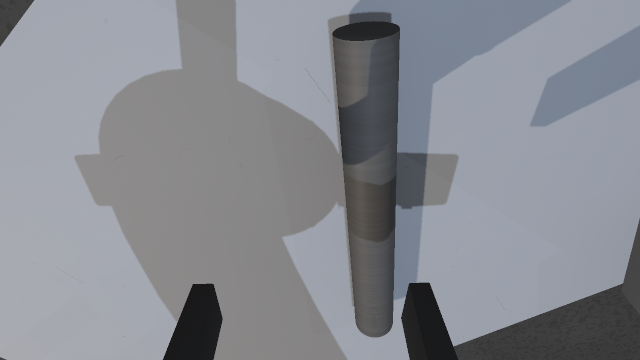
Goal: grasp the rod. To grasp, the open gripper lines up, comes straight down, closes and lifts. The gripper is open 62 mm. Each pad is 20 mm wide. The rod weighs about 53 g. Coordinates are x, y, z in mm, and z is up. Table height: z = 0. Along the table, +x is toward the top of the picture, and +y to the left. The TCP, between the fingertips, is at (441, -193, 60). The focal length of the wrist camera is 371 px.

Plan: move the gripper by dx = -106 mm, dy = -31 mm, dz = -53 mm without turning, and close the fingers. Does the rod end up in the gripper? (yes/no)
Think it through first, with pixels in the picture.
Open fingertips: (314, 332) and (415, 332)
Their height above the table: 7 mm
Way in: clear.
Between the pads: nothing. They close 8 mm to the side of it.
Answer: no
